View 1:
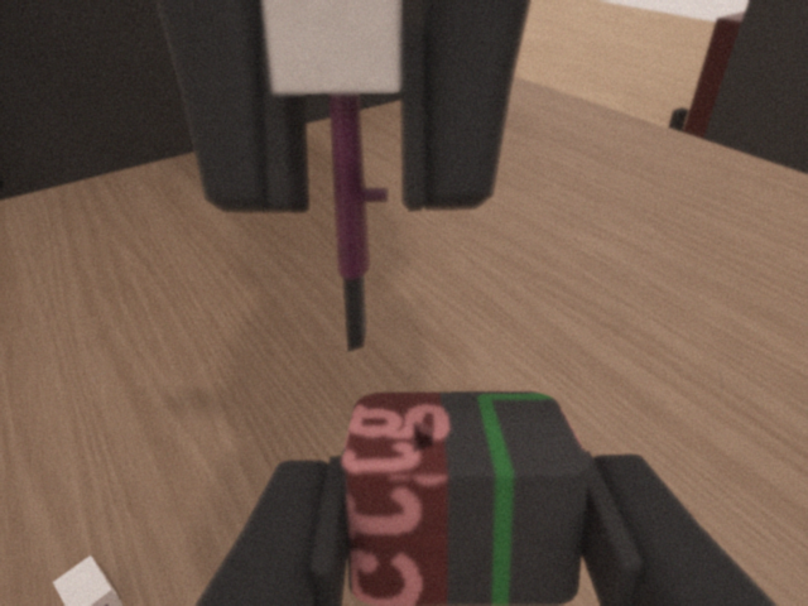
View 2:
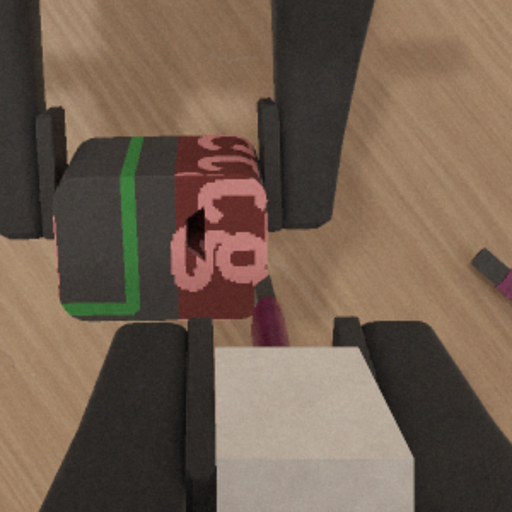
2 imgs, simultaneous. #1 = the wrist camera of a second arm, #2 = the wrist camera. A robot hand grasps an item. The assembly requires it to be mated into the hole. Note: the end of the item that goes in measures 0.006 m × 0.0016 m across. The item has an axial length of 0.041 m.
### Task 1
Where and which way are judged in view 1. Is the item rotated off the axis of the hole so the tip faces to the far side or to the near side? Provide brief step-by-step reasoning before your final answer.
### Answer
If it were straight, the item would be seen about 71° from end-on
It's seen about 60° from end-on
Its tail end leans 71 - 60 = 11° to the near side, so its tip points to the far side
=> Far side
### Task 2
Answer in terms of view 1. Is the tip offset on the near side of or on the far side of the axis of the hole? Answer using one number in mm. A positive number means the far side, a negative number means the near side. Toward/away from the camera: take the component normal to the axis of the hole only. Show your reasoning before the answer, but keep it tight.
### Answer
View 1: tip at (358, 338), hole at (423, 435)
View 2: tip at (262, 300), hole at (195, 235)
Let g be the gap along the axis, d the offset away from view 1's camera, and s the offset to the right in view 1
s ≈ -7.0 mm
In view 1 it looks 10.6 mm out along the axis: 0.87 g + 0.49 d + 0.03 s = 10.6
In view 2 it looks 6.9 mm out along the axis: 0.42 g + 0.9 d + 0.08 s = 6.9
Solving: g = 10.5 mm, d = 3.4 mm
=> +3.4
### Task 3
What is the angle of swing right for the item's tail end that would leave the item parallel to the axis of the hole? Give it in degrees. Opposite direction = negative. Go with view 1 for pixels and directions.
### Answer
0
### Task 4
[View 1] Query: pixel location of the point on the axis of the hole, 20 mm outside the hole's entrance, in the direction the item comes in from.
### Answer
(421, 260)
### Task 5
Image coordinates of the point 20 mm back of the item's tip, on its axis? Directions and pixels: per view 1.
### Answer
(348, 159)
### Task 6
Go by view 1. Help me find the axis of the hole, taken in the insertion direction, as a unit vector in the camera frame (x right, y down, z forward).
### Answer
[0.02, 0.96, 0.27]
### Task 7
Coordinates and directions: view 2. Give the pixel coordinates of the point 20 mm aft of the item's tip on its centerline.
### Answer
(278, 381)
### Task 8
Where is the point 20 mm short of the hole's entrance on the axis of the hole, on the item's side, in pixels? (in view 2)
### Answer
(194, 325)
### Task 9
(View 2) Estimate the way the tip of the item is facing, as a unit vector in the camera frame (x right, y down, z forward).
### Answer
[0.03, -0.06, 1.00]
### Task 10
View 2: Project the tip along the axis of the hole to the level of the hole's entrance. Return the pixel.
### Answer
(255, 256)
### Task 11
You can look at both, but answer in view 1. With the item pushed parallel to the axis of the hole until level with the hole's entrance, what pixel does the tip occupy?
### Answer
(361, 423)
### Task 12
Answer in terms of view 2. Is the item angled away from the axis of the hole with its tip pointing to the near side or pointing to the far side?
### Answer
Far side
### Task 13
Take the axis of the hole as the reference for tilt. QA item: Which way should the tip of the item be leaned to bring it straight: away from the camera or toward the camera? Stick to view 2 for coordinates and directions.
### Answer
The tip should be leaned 11° toward the camera.
